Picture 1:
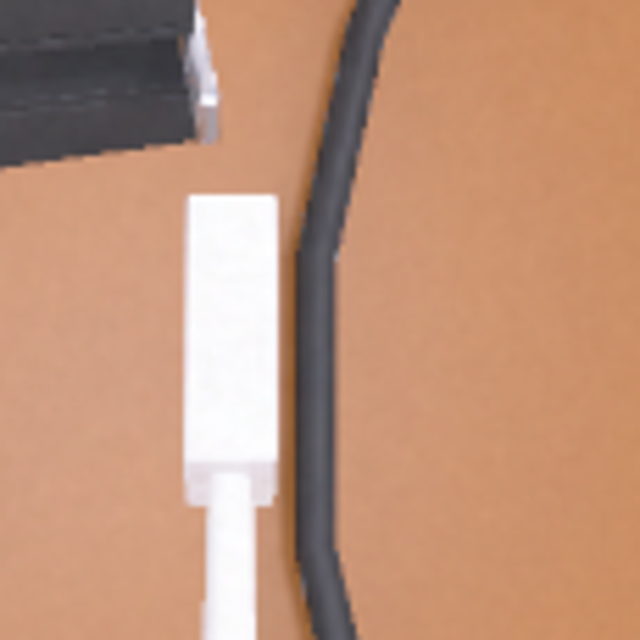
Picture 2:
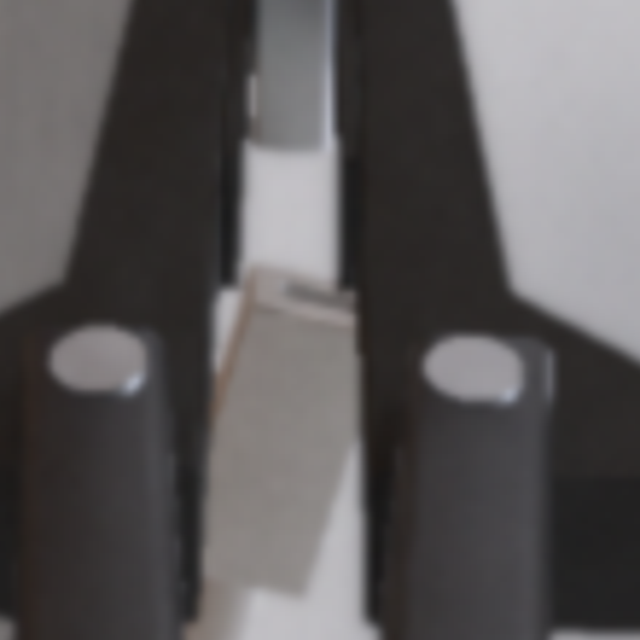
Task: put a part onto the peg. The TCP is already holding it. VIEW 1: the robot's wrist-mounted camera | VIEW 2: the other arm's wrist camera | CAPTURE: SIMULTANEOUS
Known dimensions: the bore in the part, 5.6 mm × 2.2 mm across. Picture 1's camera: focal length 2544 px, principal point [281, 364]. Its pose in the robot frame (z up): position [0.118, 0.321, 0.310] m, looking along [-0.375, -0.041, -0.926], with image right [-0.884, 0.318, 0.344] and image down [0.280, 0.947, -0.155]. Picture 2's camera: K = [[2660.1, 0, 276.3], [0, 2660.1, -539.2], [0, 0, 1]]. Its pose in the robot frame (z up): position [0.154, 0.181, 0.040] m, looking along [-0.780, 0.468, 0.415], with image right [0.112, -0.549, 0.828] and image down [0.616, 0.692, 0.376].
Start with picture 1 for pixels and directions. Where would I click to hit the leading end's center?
[230, 221]
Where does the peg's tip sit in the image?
[210, 124]
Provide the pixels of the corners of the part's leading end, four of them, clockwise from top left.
[187, 191], [275, 192], [272, 249], [188, 249]
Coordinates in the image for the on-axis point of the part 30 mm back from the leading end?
[229, 615]
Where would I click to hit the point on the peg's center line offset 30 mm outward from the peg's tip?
[277, 439]
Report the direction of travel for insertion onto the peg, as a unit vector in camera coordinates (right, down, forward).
[-0.17, -0.79, 0.59]
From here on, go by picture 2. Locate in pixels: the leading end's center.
[320, 298]
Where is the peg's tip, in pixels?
[290, 149]
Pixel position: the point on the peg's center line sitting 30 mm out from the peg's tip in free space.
[283, 508]
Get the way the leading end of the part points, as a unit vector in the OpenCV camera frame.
[0.27, -0.94, -0.19]
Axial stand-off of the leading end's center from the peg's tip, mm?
12 mm
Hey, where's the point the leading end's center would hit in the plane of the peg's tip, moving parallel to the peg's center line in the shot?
[323, 152]
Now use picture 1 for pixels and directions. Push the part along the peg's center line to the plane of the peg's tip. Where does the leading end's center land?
[206, 105]
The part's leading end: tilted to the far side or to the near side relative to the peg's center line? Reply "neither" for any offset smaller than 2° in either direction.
Near side
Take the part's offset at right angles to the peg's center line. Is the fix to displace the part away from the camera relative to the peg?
Yes
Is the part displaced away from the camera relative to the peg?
No
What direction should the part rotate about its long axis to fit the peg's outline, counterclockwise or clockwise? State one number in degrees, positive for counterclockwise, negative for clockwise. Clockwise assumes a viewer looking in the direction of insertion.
0
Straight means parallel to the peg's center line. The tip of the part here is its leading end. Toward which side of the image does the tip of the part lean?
Right
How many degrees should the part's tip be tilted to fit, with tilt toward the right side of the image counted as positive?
-11°
